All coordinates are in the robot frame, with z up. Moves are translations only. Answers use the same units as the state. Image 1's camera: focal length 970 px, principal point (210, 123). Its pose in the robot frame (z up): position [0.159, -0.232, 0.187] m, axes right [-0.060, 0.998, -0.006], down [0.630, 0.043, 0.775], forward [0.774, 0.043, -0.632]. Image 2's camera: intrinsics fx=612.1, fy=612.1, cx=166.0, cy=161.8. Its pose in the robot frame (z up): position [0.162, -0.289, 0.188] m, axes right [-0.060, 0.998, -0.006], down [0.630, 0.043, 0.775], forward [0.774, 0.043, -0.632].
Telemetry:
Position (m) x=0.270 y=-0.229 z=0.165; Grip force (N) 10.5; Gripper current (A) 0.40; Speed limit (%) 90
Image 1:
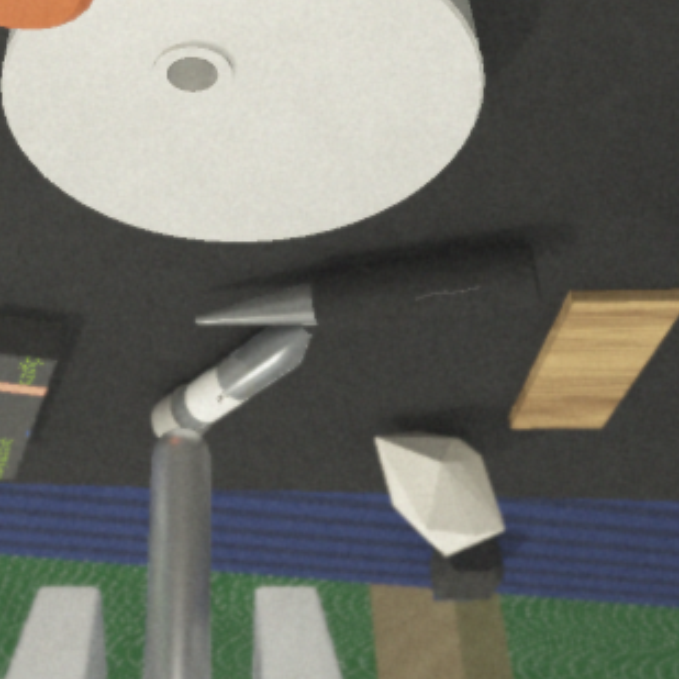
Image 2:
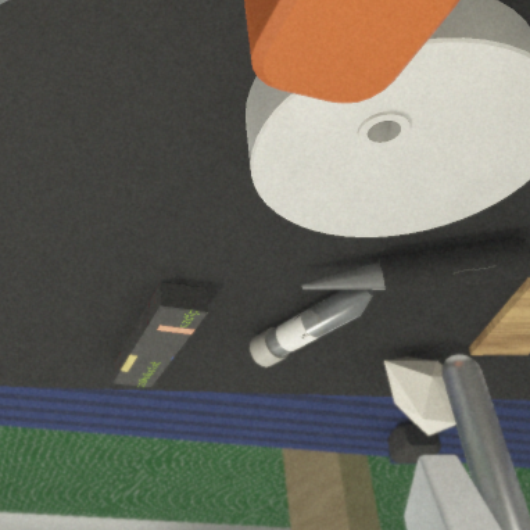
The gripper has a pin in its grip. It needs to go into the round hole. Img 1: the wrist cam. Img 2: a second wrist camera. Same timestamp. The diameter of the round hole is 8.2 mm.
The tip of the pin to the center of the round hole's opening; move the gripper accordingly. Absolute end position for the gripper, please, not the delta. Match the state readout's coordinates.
x=0.273 y=-0.229 z=0.107
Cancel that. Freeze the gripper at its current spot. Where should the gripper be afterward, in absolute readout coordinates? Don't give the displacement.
x=0.270 y=-0.229 z=0.165
